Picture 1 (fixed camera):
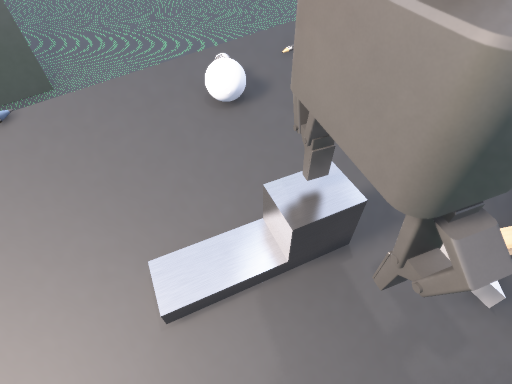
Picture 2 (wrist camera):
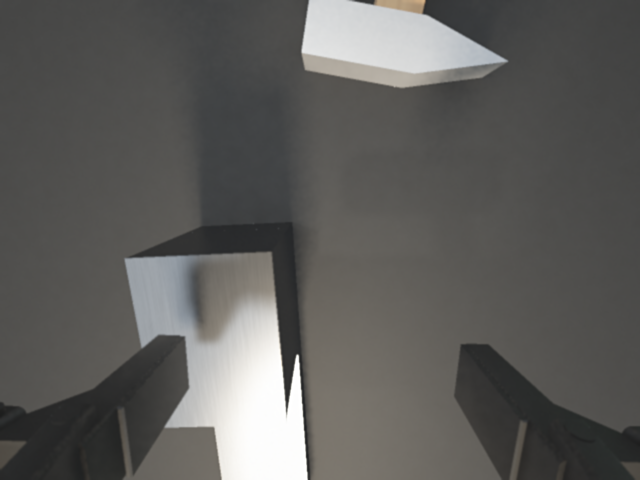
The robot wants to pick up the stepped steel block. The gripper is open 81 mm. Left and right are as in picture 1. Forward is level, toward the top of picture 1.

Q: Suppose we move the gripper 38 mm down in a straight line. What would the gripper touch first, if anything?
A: The stepped steel block
